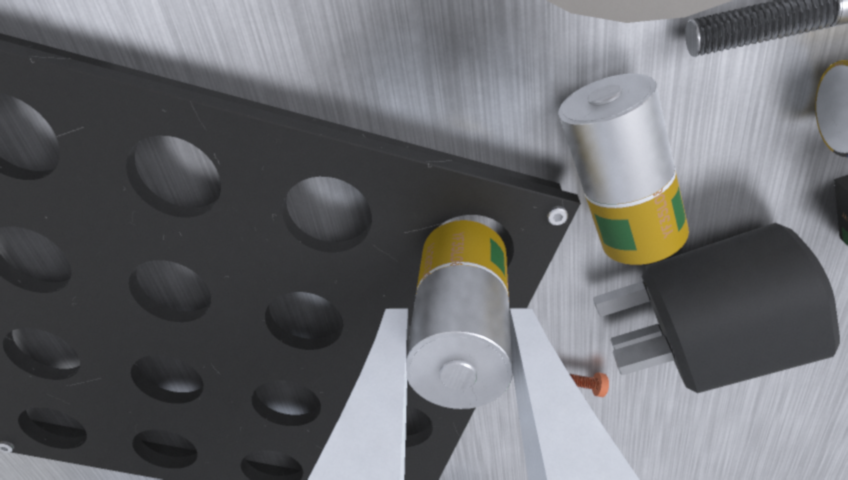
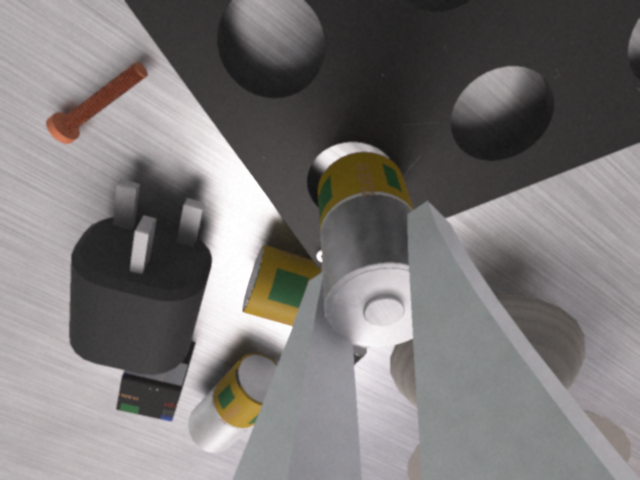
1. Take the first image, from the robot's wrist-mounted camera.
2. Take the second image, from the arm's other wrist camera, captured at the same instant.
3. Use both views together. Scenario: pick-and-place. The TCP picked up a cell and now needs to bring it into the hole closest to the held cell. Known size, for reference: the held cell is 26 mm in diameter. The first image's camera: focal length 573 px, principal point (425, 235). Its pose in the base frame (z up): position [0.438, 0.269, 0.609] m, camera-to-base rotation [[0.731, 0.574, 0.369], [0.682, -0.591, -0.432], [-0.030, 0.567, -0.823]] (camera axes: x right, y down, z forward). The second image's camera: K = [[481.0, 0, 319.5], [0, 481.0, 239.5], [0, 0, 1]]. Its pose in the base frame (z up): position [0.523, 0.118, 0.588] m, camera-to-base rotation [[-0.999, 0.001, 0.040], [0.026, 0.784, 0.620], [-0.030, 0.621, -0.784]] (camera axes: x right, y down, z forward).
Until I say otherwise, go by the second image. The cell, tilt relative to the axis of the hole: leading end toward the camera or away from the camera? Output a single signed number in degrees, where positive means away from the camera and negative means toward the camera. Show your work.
Leading end at (360, 189)
50 mm back along its center line: (383, 308)
If it were straight, that would be at (369, 311)
The difference has a component of 1.8 px toward the camera
At about 3.14 px/mm, that's 1.8 / 3.14 = 0.6 mm
Its rear end leans asin(0.6 / 50) = 1° that way, so its leading end points away from the camera
Final answer: 1
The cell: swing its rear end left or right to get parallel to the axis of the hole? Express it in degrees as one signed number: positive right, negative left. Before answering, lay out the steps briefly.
Leading end at (360, 189)
50 mm back along its center line: (383, 308)
If it were straight, that would be at (369, 311)
The difference has a component of 14.4 px right
At about 4.56 px/mm, that's 14.4 / 4.56 = 3.2 mm
Its rear end leans asin(3.2 / 50) = 4° that way, so its leading end points left
Final answer: -4
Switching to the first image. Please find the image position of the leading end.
(464, 254)
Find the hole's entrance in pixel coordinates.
(470, 251)
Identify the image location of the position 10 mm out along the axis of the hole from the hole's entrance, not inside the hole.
(471, 270)
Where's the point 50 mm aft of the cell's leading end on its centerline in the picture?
(458, 373)
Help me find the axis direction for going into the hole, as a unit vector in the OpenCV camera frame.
[0.03, -0.57, 0.82]
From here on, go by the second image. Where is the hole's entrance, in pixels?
(351, 183)
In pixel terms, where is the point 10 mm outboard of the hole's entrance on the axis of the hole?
(352, 201)
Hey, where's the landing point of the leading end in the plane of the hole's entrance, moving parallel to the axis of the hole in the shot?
(360, 182)
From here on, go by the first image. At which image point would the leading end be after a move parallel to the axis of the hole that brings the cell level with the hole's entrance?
(463, 247)
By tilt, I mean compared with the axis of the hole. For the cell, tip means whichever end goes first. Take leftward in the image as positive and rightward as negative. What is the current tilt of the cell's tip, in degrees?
-3°
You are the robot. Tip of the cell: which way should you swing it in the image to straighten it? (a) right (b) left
b
